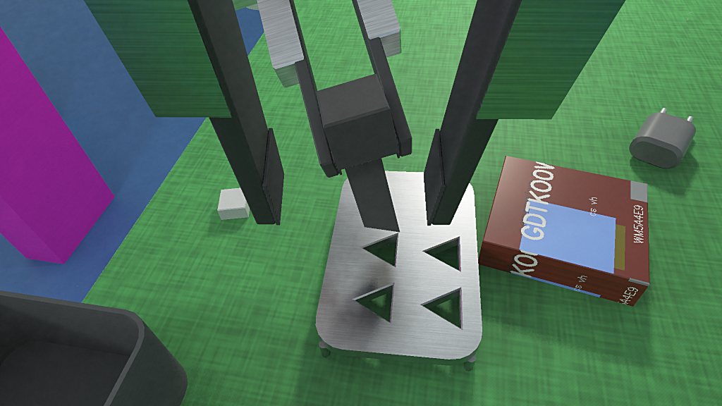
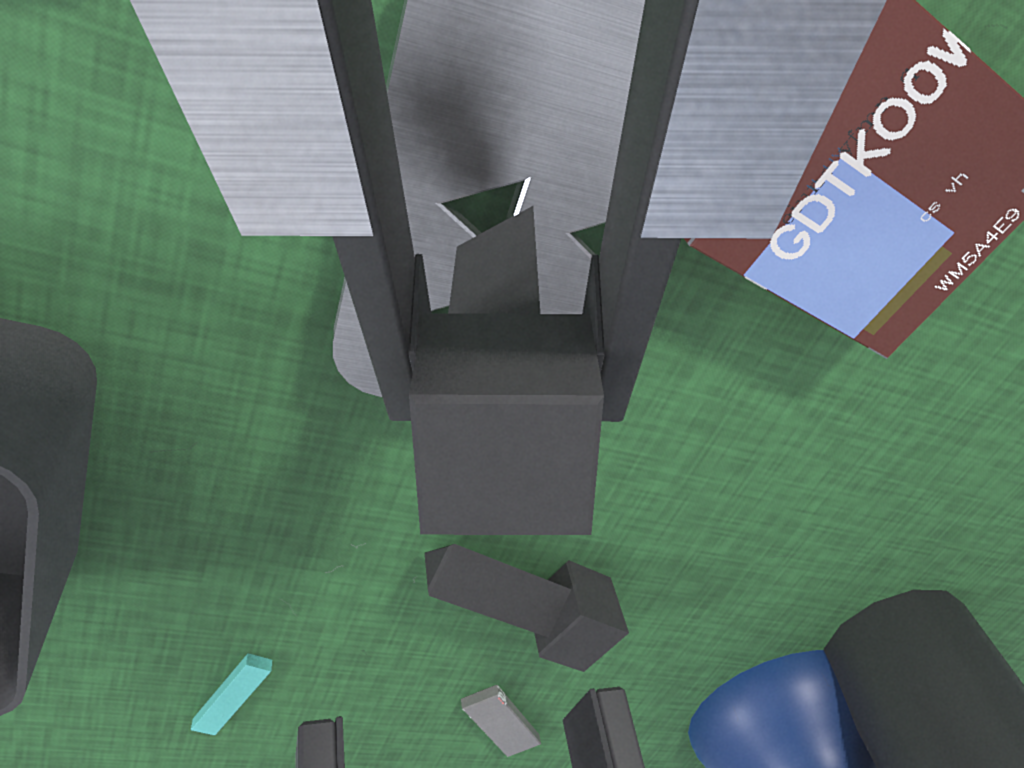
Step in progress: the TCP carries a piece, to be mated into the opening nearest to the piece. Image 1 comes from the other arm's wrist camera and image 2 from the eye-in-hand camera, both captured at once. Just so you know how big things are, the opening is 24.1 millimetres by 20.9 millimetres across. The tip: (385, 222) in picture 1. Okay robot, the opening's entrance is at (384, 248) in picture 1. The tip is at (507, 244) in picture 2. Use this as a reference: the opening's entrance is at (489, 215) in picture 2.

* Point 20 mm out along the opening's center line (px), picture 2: (499, 248)
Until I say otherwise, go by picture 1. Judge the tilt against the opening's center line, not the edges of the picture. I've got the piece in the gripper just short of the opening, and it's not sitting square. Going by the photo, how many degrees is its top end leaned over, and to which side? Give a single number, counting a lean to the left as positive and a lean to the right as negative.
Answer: 9°
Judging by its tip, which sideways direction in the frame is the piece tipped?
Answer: Right
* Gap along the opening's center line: 22.5 mm
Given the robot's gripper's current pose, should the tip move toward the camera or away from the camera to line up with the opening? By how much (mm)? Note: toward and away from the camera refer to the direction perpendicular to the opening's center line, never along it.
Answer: Toward, 2.3 mm
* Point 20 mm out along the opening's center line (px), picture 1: (383, 228)
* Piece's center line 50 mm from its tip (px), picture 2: (506, 348)
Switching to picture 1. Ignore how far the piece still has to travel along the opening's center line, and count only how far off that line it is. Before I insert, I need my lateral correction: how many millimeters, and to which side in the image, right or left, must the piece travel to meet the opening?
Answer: 1.1 mm, left
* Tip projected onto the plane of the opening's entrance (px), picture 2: (494, 208)
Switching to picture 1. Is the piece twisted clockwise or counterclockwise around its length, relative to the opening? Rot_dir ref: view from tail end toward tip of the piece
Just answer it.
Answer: Counterclockwise
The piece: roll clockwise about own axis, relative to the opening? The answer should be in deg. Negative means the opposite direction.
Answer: -17
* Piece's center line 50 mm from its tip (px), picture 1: (368, 160)
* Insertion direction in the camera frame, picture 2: [-0.16, -0.59, 0.79]
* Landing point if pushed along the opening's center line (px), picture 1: (386, 245)
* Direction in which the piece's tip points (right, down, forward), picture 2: [0.00, -0.56, 0.83]
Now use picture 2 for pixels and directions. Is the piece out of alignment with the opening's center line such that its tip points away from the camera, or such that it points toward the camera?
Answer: Away
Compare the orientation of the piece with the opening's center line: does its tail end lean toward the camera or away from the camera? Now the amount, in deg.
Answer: Toward, 5 degrees
